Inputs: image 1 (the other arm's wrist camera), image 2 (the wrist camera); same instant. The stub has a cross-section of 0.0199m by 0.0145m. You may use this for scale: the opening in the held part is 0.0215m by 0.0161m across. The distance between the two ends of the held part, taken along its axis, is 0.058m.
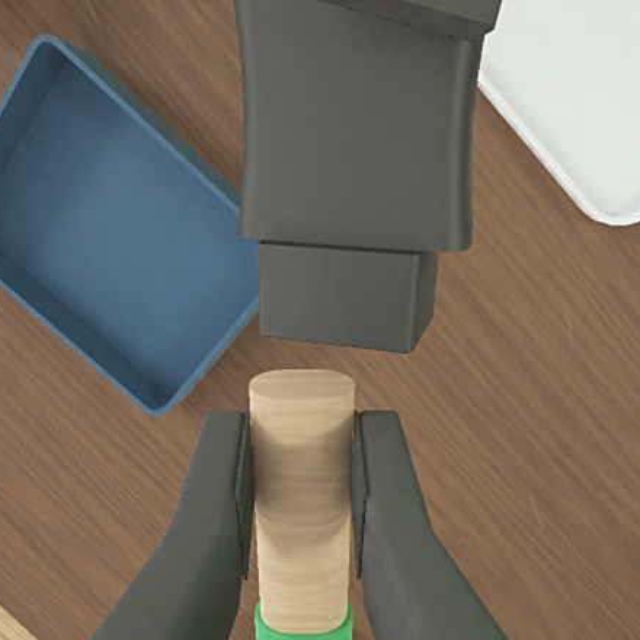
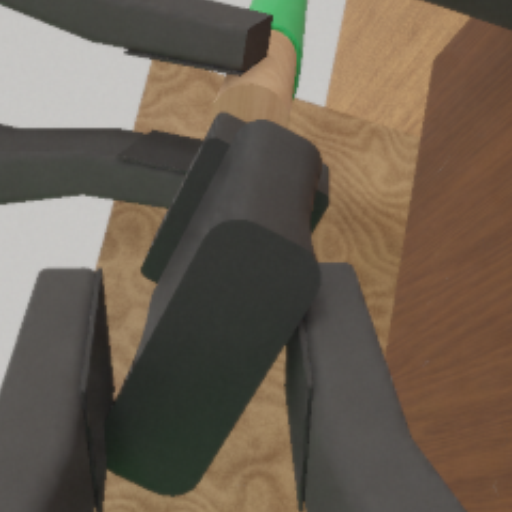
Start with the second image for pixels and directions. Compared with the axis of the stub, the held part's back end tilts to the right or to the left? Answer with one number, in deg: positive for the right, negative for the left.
-0.2

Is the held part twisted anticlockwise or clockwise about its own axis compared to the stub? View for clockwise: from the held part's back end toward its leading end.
clockwise

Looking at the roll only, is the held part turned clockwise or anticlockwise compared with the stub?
clockwise

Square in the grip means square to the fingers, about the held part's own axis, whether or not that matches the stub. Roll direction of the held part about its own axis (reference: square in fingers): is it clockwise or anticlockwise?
clockwise

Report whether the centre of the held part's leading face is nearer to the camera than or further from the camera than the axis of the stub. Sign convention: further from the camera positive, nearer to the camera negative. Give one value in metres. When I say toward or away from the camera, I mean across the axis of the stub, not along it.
0.009

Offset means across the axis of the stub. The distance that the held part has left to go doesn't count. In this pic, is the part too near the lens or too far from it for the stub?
Too far
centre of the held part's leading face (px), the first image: (349, 326)
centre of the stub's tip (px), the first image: (301, 383)
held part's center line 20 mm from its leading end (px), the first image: (353, 210)
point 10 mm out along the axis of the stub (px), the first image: (301, 332)
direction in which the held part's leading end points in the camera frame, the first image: [0.00, 0.88, 0.47]
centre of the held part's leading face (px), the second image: (240, 203)
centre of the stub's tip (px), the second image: (247, 137)
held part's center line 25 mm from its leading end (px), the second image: (227, 260)
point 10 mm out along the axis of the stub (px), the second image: (242, 153)
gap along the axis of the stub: 0.011 m
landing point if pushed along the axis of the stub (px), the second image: (245, 183)
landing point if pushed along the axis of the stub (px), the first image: (348, 381)
